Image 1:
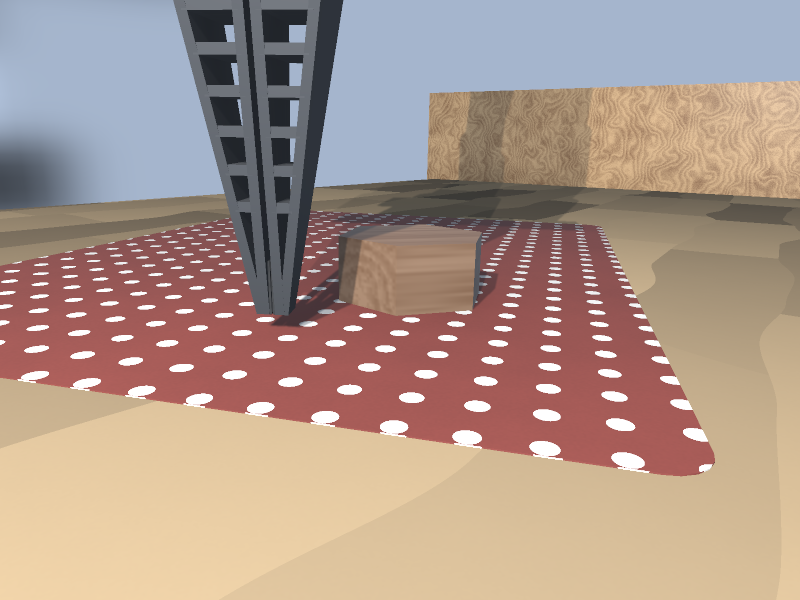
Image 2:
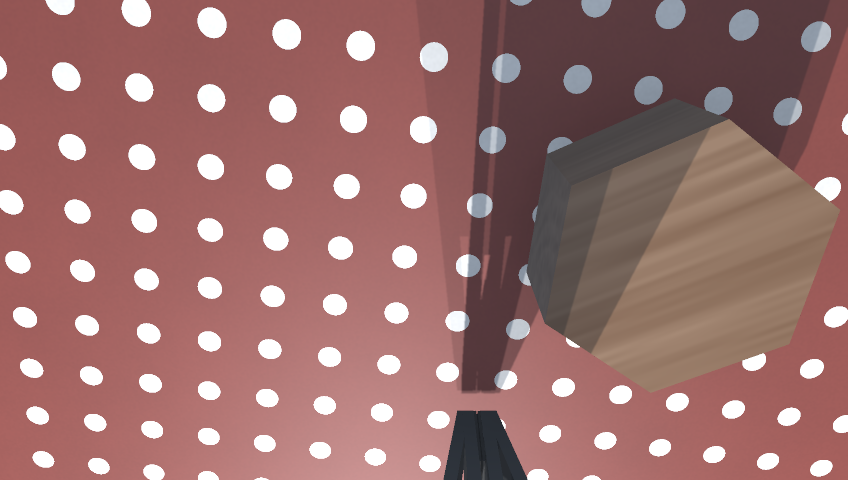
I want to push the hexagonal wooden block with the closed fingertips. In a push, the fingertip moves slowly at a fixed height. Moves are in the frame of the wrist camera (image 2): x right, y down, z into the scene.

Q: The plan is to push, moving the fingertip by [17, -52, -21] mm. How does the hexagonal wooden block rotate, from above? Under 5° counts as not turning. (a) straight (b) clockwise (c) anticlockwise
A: b
